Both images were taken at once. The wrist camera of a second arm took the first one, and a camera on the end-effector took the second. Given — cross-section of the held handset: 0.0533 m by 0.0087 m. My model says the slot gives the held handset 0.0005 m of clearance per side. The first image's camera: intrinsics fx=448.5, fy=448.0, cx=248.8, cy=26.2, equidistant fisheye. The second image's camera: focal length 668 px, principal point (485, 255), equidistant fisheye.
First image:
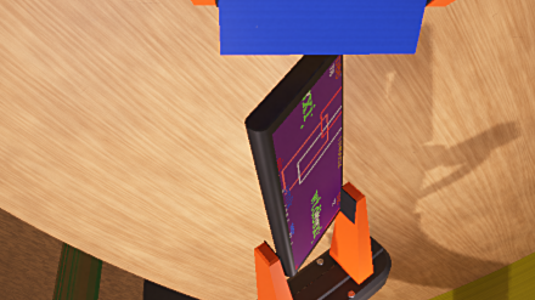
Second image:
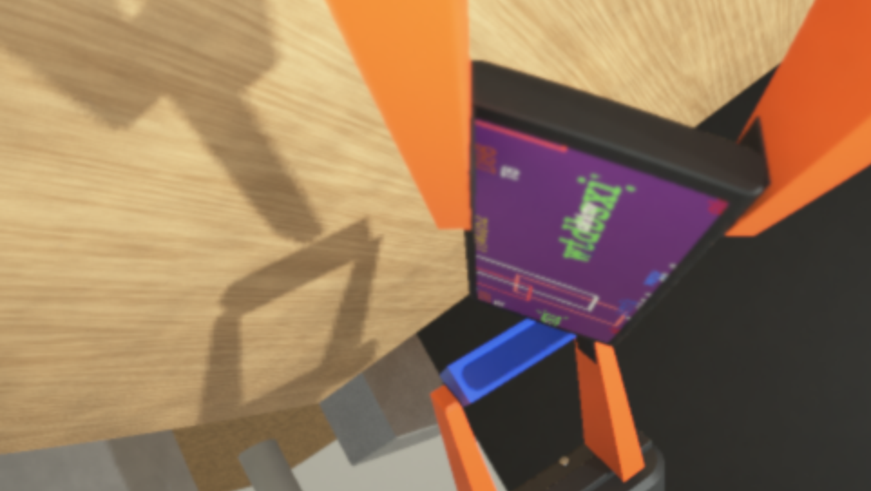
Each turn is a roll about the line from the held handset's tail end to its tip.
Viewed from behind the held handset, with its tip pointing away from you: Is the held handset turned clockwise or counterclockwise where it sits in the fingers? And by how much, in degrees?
19° clockwise
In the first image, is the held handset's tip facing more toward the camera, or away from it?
toward
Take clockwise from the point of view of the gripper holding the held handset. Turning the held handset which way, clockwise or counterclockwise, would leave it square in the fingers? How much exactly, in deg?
19° counterclockwise
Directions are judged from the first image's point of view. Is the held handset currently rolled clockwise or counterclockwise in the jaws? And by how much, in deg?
19° counterclockwise
